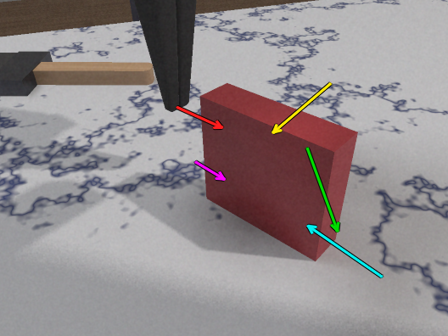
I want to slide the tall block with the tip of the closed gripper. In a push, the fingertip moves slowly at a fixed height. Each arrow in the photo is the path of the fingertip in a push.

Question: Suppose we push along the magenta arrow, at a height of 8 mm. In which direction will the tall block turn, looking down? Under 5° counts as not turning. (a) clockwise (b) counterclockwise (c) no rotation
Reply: c
